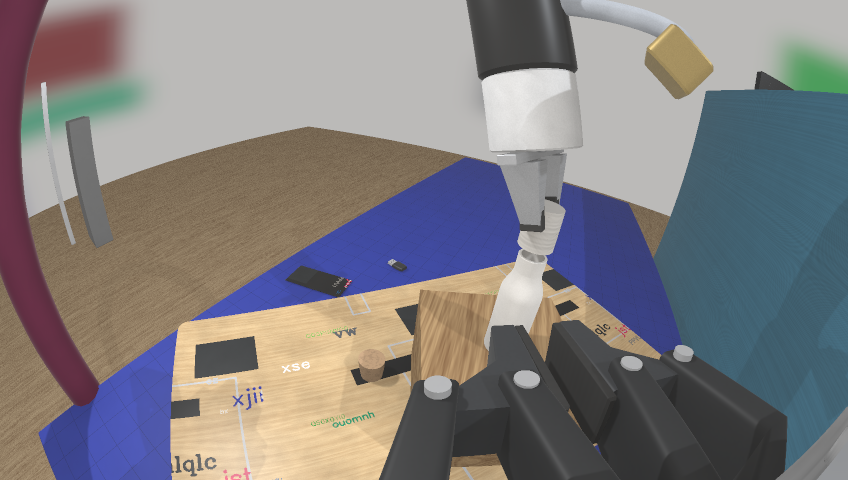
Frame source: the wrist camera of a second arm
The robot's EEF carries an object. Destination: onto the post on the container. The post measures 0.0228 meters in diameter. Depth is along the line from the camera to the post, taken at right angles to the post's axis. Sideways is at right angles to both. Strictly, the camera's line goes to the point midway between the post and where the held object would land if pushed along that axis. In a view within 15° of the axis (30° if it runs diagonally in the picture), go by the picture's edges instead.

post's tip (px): [533, 255]
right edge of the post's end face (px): [546, 259]
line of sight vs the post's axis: 63.5°
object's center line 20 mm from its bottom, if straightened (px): [542, 221]
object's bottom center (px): [535, 245]
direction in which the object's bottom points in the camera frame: [-0.12, 0.88, 0.46]
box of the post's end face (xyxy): [519, 248, 546, 263]
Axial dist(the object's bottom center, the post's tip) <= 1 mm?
no
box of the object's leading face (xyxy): [517, 237, 552, 255]
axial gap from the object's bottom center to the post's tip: 9.2 mm
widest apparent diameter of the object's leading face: 37 px
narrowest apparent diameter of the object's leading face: 15 px
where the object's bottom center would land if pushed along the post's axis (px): [532, 256]
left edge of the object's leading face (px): [517, 240]
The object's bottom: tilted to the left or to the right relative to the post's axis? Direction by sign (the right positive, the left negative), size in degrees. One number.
-0.1
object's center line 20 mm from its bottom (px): [542, 221]
